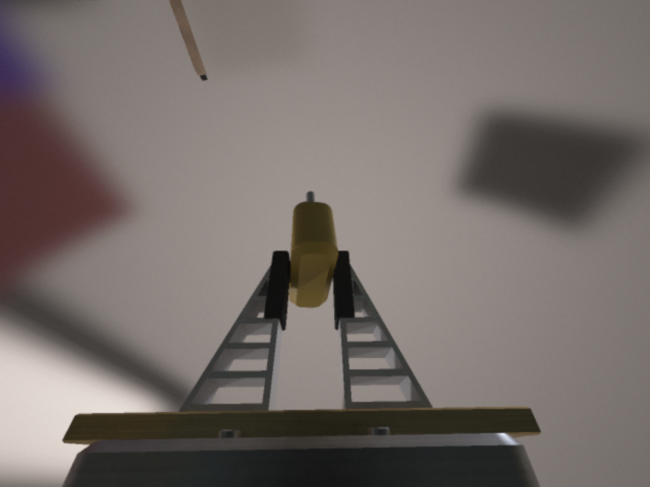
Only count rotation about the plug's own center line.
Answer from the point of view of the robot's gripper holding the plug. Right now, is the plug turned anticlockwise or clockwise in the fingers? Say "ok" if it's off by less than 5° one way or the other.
clockwise
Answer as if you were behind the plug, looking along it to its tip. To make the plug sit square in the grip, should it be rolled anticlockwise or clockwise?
anticlockwise
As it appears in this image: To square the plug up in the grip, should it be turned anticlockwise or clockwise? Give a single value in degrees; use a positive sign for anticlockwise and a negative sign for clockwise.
+7
